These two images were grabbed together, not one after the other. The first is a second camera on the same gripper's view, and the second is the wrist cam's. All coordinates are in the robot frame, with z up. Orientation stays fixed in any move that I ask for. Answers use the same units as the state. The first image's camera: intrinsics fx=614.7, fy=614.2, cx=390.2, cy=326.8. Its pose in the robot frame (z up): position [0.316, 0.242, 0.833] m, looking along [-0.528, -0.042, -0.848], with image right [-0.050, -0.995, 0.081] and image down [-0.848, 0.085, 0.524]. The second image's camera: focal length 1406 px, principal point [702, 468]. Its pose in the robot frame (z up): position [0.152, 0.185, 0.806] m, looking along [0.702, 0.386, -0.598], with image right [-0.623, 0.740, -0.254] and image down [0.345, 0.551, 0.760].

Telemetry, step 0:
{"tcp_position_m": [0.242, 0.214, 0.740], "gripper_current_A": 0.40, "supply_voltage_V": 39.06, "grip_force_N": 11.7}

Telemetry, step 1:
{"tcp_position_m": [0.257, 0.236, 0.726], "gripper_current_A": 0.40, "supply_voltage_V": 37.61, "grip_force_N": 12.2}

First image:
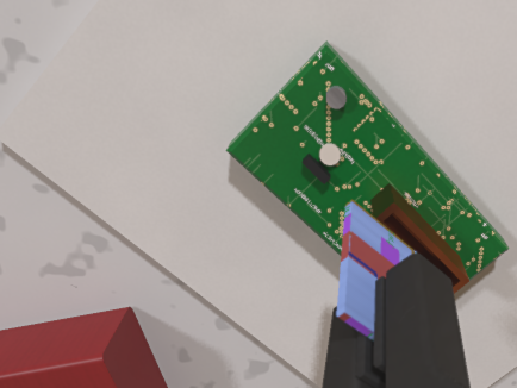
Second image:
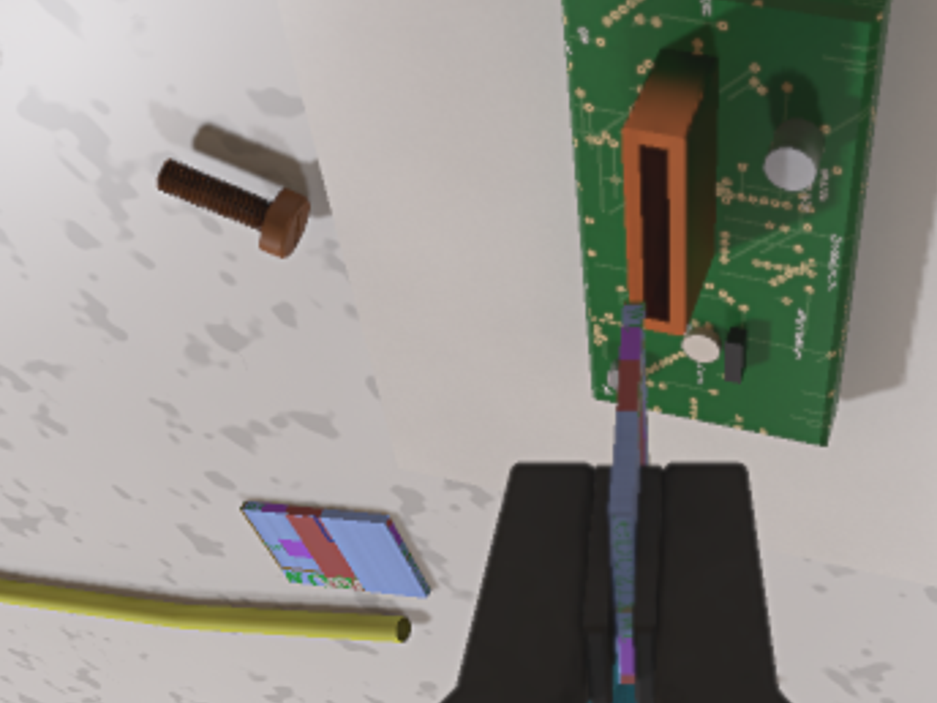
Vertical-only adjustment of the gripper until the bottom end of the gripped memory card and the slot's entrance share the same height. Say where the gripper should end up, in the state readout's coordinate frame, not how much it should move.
[0.257, 0.236, 0.716]

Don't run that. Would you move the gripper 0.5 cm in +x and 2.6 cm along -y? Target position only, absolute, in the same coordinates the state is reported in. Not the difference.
[0.262, 0.210, 0.726]

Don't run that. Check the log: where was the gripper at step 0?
[0.242, 0.214, 0.740]
